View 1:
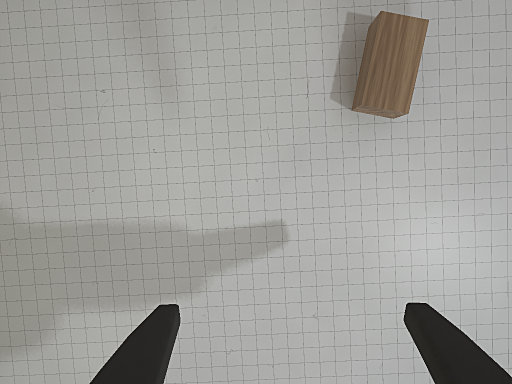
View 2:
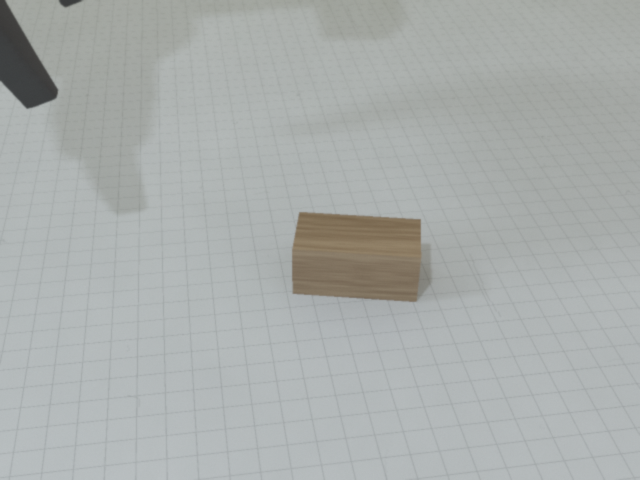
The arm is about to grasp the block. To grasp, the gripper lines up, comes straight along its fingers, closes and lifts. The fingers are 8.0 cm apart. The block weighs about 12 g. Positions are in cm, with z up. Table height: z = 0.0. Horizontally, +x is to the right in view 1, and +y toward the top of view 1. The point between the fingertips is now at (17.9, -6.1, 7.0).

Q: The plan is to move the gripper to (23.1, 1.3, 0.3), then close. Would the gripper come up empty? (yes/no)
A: yes

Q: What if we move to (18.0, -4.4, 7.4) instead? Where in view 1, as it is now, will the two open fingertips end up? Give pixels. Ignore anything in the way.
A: (179, 270) and (413, 268)

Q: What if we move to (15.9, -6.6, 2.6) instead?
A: (158, 285) and (325, 284)

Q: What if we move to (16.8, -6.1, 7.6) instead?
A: (142, 320) and (377, 319)

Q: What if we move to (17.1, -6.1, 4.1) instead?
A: (177, 285) and (359, 284)
